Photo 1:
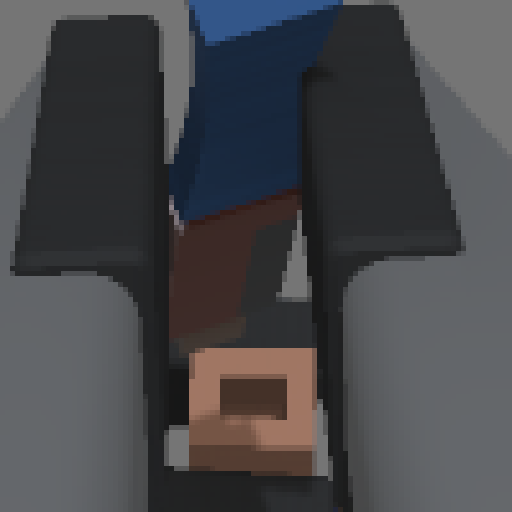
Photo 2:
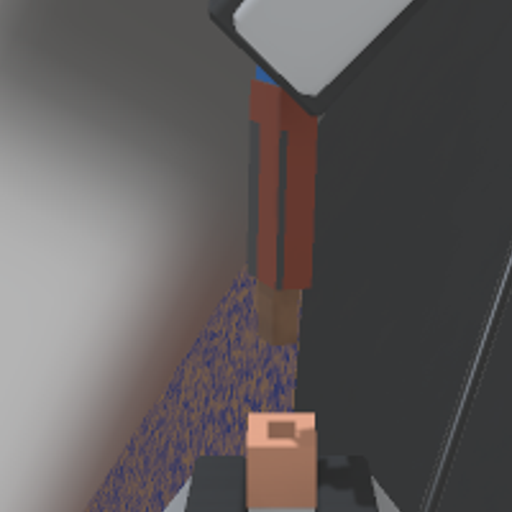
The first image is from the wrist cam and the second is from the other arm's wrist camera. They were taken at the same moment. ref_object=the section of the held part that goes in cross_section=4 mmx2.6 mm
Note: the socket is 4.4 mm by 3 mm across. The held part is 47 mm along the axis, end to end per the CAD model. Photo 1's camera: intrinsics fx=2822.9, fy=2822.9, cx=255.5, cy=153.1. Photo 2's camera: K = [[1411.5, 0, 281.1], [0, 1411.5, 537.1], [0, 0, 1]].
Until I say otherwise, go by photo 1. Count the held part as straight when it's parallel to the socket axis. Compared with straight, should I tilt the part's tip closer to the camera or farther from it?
Closer to the camera.
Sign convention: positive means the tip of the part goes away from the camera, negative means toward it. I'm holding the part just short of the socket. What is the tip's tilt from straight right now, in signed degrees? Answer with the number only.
2
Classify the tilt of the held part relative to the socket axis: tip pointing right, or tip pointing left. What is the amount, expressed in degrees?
5° left
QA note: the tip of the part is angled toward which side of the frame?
Left
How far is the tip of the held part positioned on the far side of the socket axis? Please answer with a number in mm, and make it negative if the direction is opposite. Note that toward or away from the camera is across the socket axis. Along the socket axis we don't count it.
0.6
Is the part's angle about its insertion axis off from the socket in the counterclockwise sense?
Yes.
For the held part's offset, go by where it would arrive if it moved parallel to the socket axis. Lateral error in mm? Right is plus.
-3.1 mm
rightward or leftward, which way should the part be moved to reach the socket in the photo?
rightward
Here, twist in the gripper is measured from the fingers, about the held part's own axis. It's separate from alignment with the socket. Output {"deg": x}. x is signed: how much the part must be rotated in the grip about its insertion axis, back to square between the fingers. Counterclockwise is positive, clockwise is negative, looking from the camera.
{"deg": -19}
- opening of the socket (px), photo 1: [253, 397]
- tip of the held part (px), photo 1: [204, 329]
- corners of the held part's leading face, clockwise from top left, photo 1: [166, 321], [226, 301], [241, 338], [181, 358]
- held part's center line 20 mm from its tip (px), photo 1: [226, 209]
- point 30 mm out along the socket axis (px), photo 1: [252, 213]
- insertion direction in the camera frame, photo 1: [0.00, 0.42, 0.91]
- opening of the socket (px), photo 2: [281, 429]
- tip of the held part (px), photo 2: [276, 339]
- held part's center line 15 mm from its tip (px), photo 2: [281, 182]
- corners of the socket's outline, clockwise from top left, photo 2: [267, 421], [295, 421], [296, 438], [266, 438]
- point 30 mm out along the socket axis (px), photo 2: [281, 132]
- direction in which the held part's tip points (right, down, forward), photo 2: [-0.03, 0.92, 0.40]
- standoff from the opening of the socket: 10.9 mm
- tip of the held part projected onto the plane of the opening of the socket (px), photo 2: [277, 442]
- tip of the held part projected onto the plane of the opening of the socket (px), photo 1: [206, 390]
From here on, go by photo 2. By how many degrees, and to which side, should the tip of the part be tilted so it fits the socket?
2° to the right
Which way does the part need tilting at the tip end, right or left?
Right
